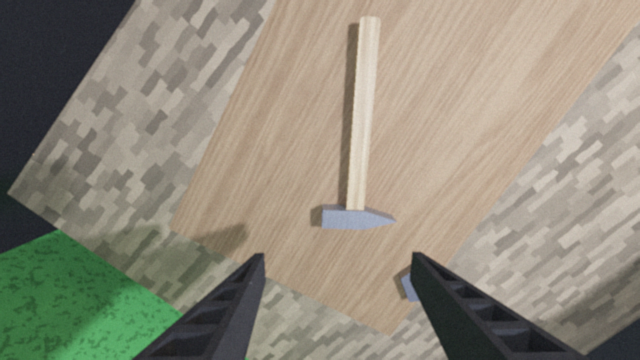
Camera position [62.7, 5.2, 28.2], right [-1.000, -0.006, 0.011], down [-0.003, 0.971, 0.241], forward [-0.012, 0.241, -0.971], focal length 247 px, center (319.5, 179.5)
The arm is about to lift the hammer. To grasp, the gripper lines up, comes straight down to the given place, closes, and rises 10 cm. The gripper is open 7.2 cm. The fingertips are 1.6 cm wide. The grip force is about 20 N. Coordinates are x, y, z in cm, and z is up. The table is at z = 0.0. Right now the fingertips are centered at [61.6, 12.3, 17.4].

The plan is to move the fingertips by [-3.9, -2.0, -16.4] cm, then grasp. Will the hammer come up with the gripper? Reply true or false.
true

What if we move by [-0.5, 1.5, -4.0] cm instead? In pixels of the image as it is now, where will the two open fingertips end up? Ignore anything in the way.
[285, 251] and [393, 250]

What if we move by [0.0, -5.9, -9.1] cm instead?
[284, 134] and [375, 134]

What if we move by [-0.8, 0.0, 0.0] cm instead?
[281, 267] and [426, 266]

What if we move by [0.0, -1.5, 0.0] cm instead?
[263, 239] and [413, 238]

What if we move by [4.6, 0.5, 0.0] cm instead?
[173, 275] and [318, 274]

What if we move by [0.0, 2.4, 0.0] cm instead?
[267, 308] and [406, 307]

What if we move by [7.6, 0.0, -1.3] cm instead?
[129, 253] and [263, 252]

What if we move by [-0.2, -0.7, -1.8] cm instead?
[275, 238] and [404, 237]
